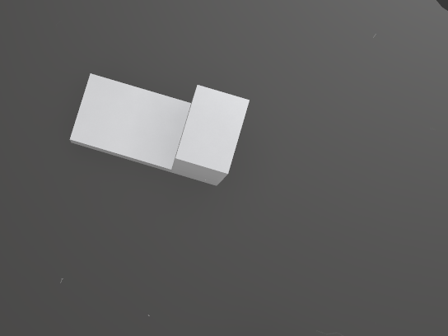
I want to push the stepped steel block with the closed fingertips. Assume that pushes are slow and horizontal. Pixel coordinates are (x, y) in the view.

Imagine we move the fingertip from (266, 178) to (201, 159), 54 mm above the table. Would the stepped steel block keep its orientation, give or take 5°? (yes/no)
no
